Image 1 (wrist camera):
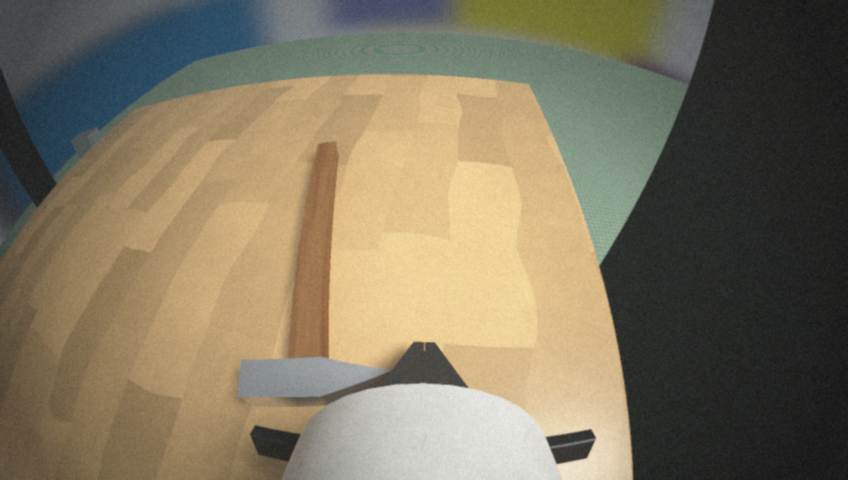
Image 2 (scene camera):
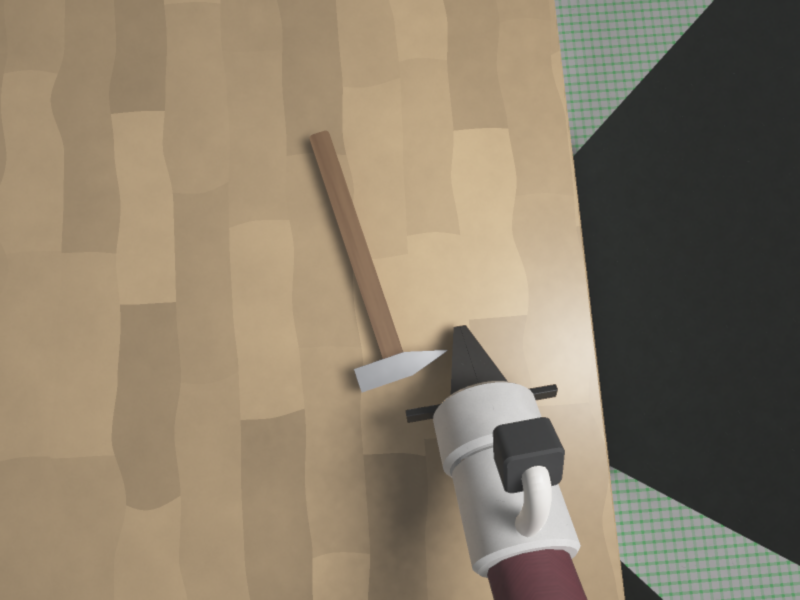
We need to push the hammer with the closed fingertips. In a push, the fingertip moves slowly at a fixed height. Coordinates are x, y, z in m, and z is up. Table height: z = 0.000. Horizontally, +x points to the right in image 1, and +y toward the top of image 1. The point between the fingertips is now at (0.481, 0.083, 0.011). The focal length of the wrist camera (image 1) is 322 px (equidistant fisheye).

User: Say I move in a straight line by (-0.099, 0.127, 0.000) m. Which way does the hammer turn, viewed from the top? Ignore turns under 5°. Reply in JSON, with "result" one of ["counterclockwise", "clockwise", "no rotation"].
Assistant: {"result": "counterclockwise"}

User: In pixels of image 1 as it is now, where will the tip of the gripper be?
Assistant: (303, 192)

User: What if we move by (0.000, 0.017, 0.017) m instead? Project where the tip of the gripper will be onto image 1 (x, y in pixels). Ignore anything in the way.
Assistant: (424, 302)

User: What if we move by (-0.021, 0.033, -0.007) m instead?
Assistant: (388, 300)

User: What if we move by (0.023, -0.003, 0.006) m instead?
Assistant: (469, 344)
